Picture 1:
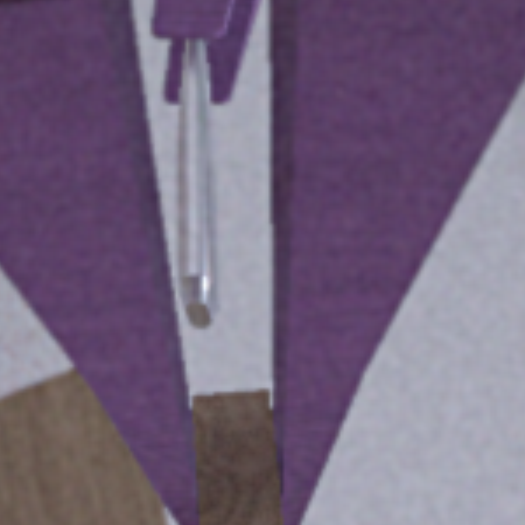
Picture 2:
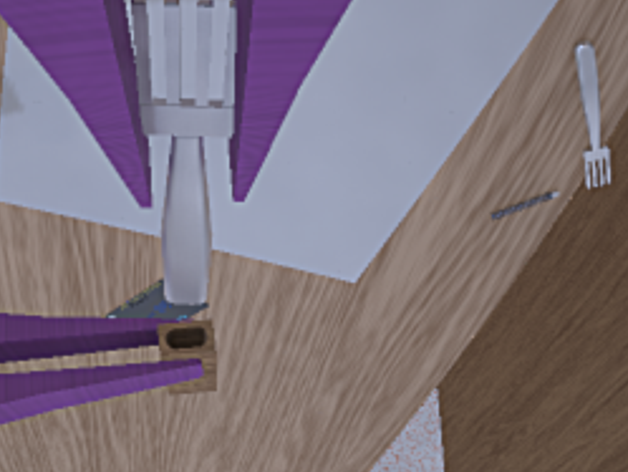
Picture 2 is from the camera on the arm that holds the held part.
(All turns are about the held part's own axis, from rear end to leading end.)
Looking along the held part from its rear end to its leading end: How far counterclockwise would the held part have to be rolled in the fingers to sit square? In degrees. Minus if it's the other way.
6
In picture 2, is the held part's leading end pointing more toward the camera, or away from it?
away
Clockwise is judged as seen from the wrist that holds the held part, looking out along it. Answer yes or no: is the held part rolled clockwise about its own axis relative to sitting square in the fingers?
yes
